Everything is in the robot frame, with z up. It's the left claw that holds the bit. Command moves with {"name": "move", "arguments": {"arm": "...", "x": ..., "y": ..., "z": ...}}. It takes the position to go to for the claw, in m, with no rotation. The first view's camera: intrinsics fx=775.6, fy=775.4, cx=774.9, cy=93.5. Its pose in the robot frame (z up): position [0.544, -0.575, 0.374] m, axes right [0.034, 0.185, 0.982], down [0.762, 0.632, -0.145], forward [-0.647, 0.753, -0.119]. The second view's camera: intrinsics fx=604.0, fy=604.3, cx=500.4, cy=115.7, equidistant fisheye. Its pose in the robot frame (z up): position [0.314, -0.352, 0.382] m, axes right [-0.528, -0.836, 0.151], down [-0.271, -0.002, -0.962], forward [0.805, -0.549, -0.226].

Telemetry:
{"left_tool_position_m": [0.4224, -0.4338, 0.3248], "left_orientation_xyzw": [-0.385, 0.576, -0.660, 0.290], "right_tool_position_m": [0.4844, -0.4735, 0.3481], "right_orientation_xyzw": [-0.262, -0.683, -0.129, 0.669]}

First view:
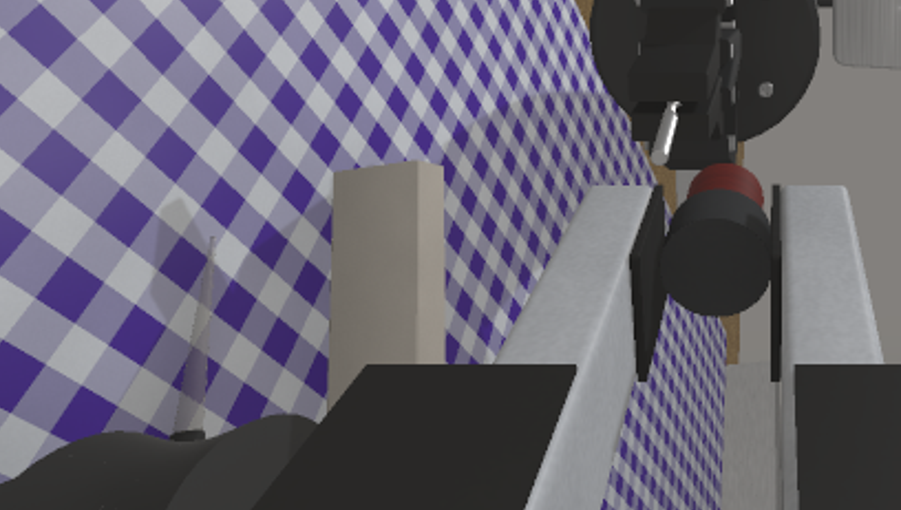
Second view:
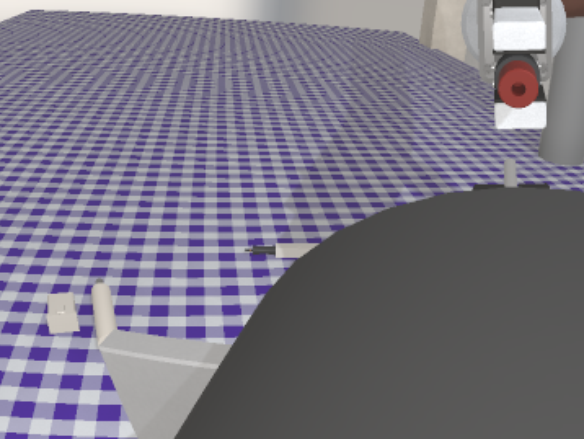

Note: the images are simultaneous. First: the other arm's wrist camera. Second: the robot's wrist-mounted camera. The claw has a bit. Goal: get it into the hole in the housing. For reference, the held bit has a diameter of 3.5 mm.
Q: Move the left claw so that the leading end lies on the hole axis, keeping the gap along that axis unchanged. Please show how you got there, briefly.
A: Now at [0.4224, -0.4338, 0.3248]
Move by [-0.0013, 0.0001, 0.0157]
x: 0.4224 - 0.0013 = 0.4211
y: -0.4338 + 0.0001 = -0.4337
z: 0.3248 + 0.0157 = 0.3405
=> {"name": "move", "arguments": {"arm": "left", "x": 0.4211, "y": -0.4337, "z": 0.3405}}

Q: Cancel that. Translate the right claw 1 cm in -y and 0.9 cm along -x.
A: {"name": "move", "arguments": {"arm": "right", "x": 0.4754, "y": -0.4835, "z": 0.3481}}

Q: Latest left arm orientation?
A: [-0.385, 0.576, -0.660, 0.290]
